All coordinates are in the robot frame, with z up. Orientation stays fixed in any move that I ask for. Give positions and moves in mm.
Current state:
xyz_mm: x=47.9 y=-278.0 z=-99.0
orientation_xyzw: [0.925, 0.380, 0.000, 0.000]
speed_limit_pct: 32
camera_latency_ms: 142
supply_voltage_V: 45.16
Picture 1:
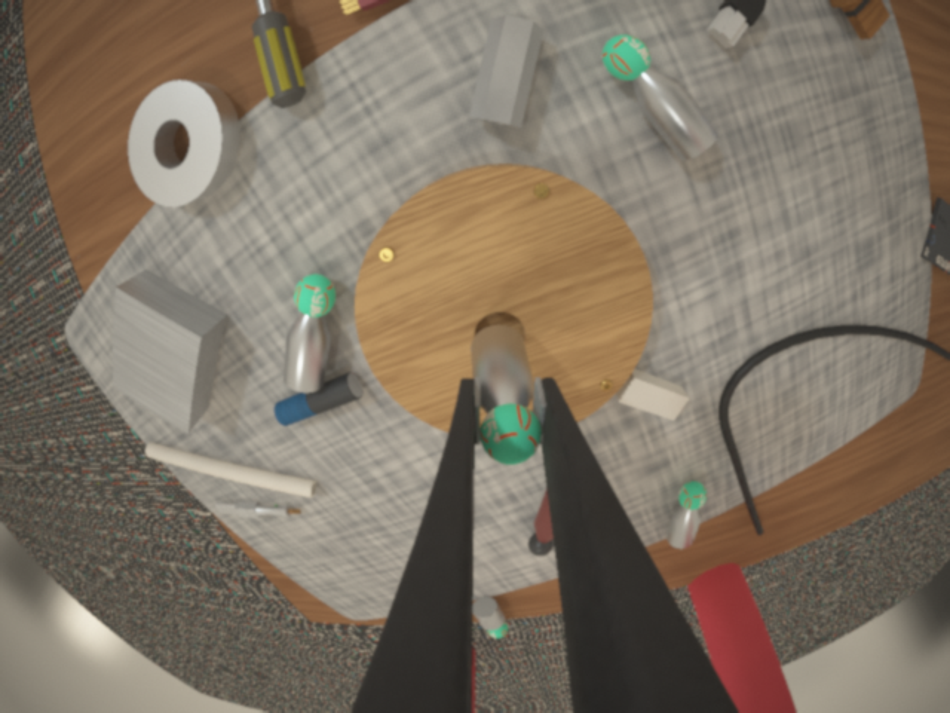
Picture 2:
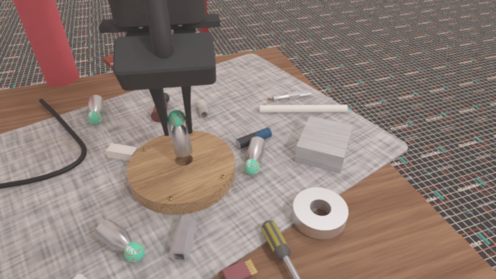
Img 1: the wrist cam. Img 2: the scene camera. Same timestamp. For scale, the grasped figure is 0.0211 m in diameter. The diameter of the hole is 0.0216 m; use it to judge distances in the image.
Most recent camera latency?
142 ms
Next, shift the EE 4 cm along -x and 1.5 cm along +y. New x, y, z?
x=7.9 y=-263.0 z=-99.0
